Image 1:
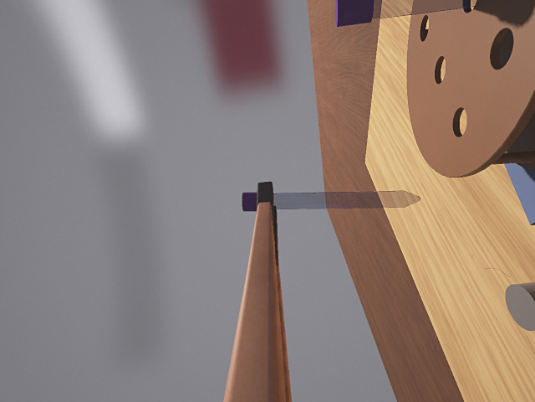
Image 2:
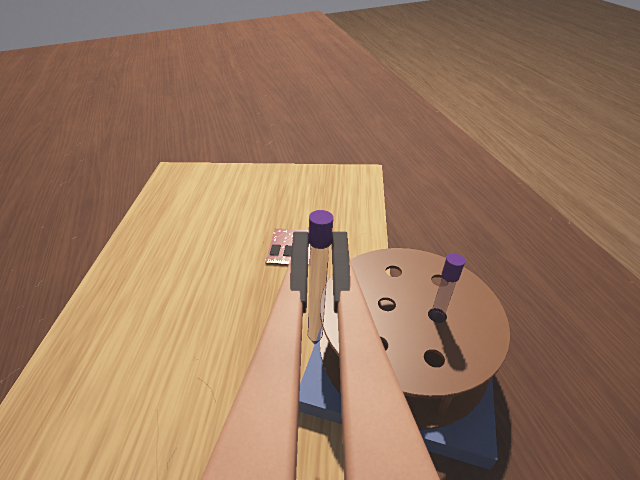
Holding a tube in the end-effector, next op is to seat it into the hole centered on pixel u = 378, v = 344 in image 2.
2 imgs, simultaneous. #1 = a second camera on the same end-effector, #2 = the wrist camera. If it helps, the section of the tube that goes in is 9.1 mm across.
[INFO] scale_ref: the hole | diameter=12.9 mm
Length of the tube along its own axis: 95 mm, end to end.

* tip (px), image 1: [419, 198]
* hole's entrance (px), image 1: [459, 122]
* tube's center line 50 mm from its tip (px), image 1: [324, 200]
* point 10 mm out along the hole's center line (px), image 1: [435, 124]
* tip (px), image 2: [314, 342]
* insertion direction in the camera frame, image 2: [0.00, 0.76, 0.65]
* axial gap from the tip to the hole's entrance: 9.7 mm
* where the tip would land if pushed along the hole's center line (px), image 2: [314, 351]
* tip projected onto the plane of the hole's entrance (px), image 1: [439, 197]

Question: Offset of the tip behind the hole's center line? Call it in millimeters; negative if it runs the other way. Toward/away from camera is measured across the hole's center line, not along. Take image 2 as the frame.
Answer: -10.5

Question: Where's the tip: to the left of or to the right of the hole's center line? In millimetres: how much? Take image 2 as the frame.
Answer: left, 39.7 mm

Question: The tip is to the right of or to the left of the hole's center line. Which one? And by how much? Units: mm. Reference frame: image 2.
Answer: left, 39.7 mm

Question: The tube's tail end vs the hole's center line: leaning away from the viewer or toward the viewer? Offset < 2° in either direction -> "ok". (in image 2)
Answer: ok

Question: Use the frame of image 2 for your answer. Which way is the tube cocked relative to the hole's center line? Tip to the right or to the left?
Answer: left

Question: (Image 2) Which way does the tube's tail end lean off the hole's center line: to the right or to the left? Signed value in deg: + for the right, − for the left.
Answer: +2

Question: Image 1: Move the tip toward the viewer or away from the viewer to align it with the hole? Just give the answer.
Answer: toward

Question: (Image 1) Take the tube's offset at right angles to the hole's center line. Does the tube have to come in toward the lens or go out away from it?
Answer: in
